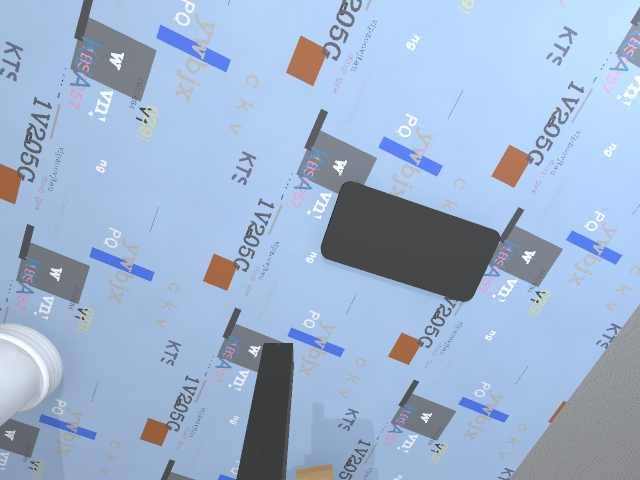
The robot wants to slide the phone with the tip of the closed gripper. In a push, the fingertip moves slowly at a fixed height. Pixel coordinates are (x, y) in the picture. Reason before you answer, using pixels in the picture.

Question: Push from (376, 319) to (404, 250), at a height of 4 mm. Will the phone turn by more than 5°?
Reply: Center of mass: (409, 243)
Looking along the push, its line passes 1 mm left of the center of mass.
That leaves almost no lever to turn it.
Answer: No.
